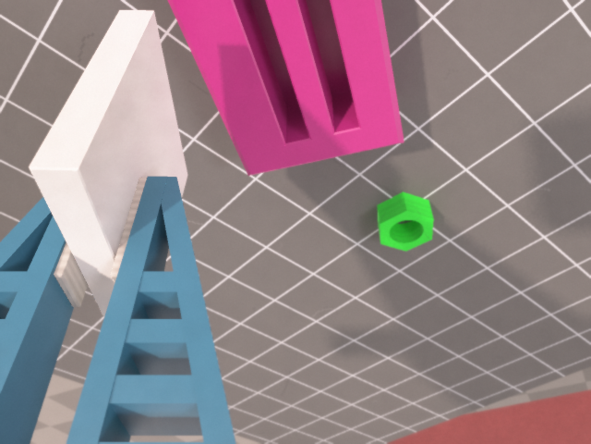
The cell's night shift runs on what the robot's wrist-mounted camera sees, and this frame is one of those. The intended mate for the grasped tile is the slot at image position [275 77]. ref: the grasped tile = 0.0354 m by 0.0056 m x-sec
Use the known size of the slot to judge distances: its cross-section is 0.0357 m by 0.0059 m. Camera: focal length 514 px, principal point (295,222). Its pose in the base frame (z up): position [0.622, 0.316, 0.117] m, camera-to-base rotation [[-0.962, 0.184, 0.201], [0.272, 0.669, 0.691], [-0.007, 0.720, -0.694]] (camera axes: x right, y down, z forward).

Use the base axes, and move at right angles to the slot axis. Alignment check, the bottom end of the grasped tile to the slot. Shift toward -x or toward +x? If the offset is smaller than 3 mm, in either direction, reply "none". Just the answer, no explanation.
-x

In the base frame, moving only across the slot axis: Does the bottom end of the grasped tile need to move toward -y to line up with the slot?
no

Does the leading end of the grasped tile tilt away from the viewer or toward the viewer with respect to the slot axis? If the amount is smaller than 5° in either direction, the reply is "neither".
neither

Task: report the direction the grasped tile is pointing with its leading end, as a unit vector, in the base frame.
[-0.03, -0.01, -1.00]

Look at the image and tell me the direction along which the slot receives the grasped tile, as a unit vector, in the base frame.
[0.00, 0.00, -1.00]

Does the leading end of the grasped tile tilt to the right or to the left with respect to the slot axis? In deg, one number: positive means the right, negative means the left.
1

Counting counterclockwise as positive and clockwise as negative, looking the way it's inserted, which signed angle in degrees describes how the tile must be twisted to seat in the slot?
16°

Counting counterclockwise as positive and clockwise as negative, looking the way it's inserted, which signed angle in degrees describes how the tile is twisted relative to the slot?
-16°
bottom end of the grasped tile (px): (158,102)
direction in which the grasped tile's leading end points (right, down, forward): [0.03, -0.73, 0.68]
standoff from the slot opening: 16.5 mm
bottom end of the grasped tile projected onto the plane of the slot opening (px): (173,58)
